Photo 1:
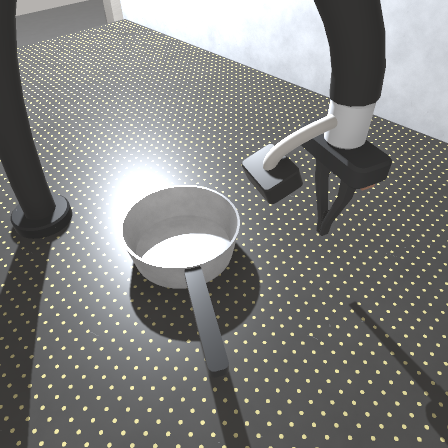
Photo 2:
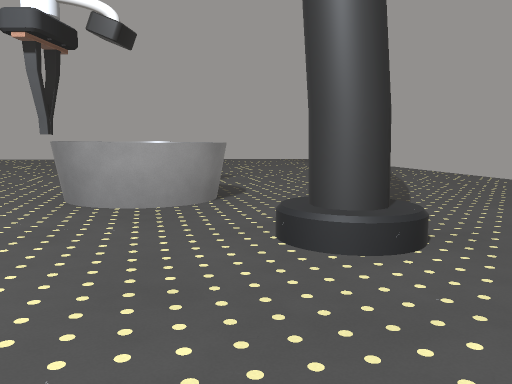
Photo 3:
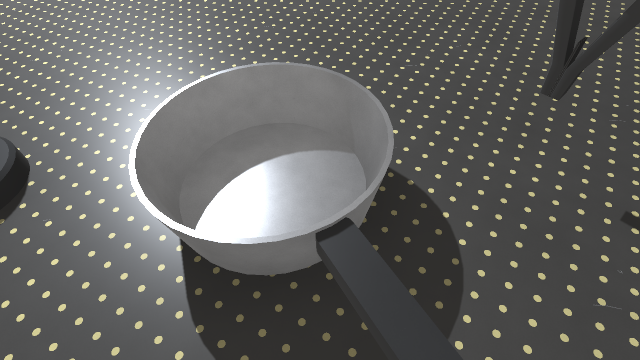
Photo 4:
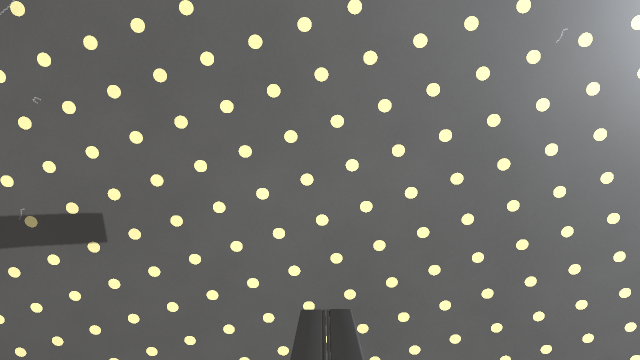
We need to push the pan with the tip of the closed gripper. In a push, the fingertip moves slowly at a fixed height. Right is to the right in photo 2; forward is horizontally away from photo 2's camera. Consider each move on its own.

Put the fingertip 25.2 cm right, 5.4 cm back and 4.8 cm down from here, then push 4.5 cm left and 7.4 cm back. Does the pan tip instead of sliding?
No

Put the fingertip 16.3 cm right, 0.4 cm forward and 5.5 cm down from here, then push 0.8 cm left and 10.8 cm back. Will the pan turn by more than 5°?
No.

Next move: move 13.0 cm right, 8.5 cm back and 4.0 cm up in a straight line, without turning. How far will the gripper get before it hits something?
All the way
